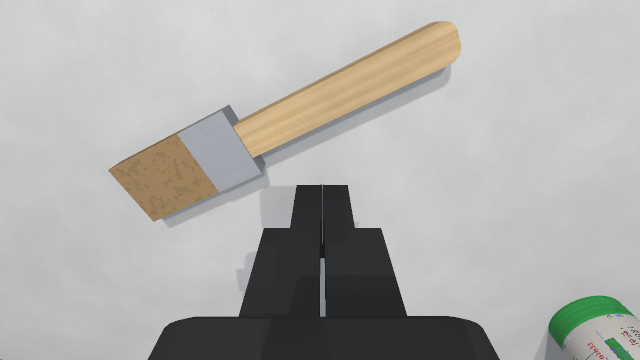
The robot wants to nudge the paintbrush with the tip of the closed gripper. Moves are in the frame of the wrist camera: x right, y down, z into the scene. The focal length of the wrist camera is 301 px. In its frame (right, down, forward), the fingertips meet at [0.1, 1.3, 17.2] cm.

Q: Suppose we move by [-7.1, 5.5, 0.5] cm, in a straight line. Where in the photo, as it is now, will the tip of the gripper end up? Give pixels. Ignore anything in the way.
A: [201, 295]

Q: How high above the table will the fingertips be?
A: 2.5 cm

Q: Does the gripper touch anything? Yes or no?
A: No

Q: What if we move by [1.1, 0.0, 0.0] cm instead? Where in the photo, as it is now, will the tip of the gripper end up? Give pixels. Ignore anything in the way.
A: [342, 202]

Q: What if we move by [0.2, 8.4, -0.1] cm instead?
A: [325, 351]
